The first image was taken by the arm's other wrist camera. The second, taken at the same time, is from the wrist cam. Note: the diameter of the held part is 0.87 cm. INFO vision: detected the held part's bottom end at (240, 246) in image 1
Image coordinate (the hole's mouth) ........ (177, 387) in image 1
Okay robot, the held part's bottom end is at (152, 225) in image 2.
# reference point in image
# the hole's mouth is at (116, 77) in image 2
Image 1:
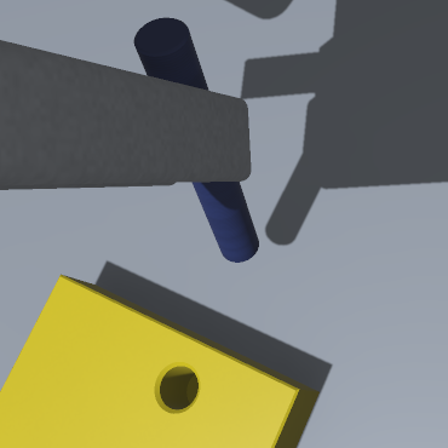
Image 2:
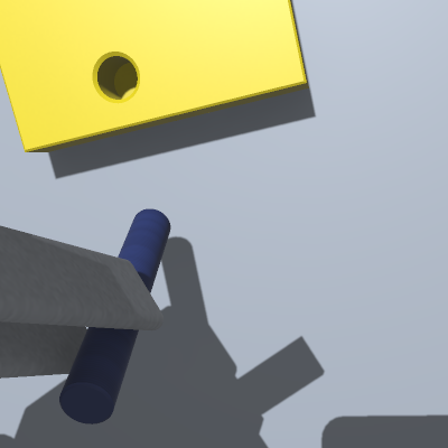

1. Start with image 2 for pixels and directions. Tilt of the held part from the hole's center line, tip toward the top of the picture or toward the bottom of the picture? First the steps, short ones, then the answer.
Tip at (152, 225)
50 mm back along its center line: (105, 352)
If it were straight, that would be at (78, 256)
The difference has a component of 100.1 px toward the bottom of the picture
At about 5.78 px/mm, that's 100.1 / 5.78 = 17.3 mm
Its back end leans asin(17.3 / 50) = 20° that way, so its tip points toward the top of the picture
So: up

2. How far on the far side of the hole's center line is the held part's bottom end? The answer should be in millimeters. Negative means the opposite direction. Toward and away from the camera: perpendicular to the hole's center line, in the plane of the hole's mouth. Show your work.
Image 2: tip at (152, 225), hole at (116, 77)
Image 1: tip at (240, 246), hole at (177, 387)
Let g be the gap along the axis, d the offset away from image 2's camera, and s the offset downward in image 2
s ≈ 32.6 mm
In image 2 it looks -15.1 mm out along the axis: 0.29 g + 0.91 d - 0.3 s = -15.1
In image 1 it looks -8.8 mm out along the axis: 0.46 g - 0.77 d - 0.44 s = -8.8
Solving: g = 1.5 mm, d = -6.3 mm
So: -6.3

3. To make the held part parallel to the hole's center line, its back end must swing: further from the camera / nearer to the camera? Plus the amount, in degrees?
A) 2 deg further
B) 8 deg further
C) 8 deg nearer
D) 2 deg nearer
A
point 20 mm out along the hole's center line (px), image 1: (129, 382)
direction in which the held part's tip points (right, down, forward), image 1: [0.06, 0.60, 0.80]
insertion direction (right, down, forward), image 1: [0.24, 0.31, 0.92]
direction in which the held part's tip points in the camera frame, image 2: [0.04, -0.58, 0.82]
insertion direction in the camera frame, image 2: [0.09, -0.26, 0.96]
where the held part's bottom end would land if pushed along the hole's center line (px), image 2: (153, 224)
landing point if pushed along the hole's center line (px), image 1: (242, 248)
